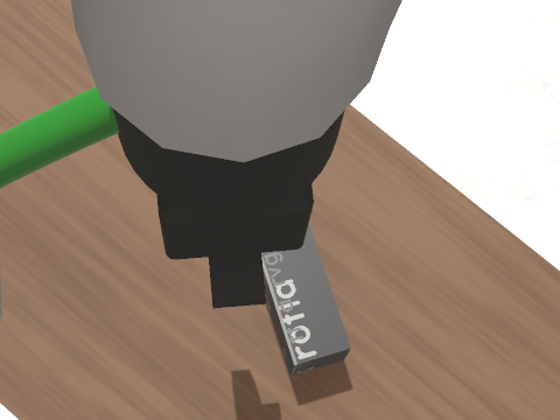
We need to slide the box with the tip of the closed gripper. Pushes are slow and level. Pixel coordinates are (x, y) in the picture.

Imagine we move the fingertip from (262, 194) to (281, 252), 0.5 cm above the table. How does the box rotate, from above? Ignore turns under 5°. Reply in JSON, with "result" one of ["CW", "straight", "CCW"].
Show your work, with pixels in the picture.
In the picture, it goes mostly down.
The center of mass is at (299, 301). Projected to the push's height, it's at (298, 305).
The push's line passes through the center of mass.
Pushing down, through the center of mass, slides it with almost no turn.
Answer: {"result": "straight"}
